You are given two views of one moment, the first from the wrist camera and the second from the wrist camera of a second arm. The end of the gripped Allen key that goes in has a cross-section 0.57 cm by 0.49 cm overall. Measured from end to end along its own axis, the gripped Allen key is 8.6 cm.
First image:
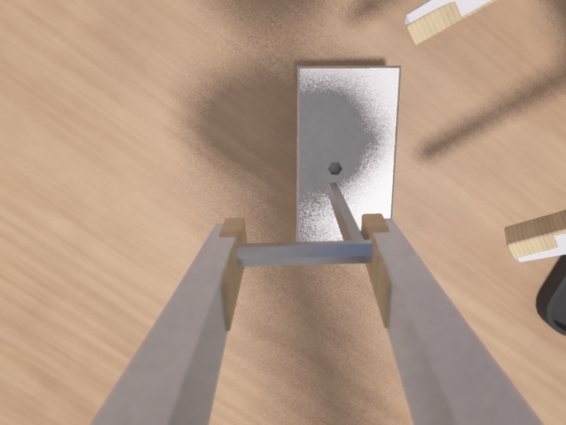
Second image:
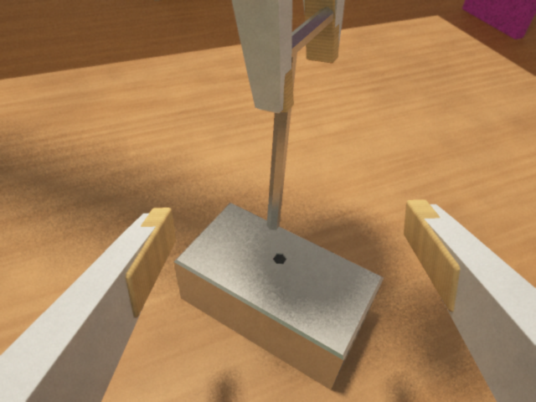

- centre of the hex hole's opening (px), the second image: (279, 258)
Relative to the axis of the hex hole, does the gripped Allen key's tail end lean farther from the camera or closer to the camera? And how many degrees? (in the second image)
0°
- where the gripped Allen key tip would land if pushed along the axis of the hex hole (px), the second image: (271, 249)
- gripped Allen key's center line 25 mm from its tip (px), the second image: (276, 185)
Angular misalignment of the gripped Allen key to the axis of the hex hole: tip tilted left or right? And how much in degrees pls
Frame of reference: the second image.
0°
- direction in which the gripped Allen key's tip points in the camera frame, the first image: [0.04, -0.24, 0.97]
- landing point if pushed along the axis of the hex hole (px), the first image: (329, 181)
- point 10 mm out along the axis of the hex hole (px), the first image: (337, 171)
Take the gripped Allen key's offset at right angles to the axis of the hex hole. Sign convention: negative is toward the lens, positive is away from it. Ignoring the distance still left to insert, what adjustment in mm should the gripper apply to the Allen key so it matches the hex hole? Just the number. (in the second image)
-5
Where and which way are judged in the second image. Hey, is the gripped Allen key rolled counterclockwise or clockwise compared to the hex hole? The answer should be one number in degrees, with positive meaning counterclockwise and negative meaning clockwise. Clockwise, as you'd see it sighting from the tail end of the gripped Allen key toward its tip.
2
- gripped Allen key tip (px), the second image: (273, 226)
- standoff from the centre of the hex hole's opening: 1.7 cm
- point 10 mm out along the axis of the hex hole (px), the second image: (281, 245)
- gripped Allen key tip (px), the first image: (332, 188)
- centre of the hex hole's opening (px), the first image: (335, 168)
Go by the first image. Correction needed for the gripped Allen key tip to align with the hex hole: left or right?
right
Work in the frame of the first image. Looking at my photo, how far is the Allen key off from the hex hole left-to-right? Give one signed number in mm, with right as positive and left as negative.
-2 mm
